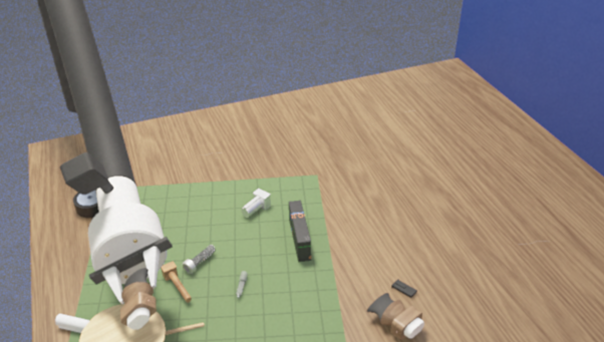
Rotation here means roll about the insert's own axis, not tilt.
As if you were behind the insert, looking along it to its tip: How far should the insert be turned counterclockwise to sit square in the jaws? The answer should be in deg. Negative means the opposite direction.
27.7
